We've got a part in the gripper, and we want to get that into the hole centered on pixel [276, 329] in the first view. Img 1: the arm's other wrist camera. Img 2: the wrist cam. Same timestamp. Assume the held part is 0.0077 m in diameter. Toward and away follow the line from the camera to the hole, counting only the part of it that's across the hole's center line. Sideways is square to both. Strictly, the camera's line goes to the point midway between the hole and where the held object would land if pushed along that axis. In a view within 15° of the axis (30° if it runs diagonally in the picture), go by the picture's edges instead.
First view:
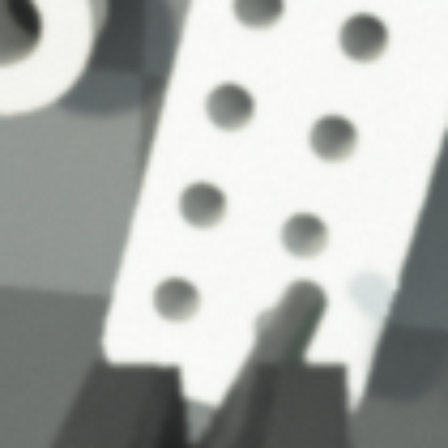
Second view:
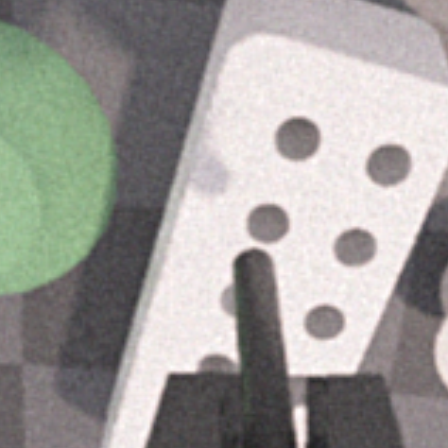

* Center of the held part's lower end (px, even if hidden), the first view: [305, 299]
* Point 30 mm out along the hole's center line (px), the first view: [245, 409]
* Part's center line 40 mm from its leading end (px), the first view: [245, 416]
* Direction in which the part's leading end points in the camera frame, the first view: [0.07, -0.24, 0.97]
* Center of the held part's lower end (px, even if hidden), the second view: [252, 264]
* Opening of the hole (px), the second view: [297, 139]
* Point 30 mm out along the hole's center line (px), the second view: [302, 219]
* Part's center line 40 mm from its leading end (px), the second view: [266, 403]
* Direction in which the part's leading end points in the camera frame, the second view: [-0.01, -0.64, 0.77]
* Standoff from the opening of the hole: 20.5 mm
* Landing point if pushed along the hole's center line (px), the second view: [253, 209]
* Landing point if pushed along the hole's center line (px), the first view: [321, 253]
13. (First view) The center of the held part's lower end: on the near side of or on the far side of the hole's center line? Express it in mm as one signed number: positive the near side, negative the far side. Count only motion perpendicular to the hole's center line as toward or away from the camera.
15.2
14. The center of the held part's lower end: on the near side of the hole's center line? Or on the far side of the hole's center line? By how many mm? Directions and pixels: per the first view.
Near side, 15.2 mm
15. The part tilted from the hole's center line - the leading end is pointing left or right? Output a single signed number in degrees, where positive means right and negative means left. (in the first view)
3
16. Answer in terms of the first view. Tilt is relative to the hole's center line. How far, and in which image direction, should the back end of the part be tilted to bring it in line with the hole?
3° to the right
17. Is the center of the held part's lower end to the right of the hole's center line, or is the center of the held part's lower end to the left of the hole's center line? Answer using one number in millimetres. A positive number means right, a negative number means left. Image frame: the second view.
-8.2
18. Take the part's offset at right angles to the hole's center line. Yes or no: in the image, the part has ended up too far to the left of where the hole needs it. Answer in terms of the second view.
Yes
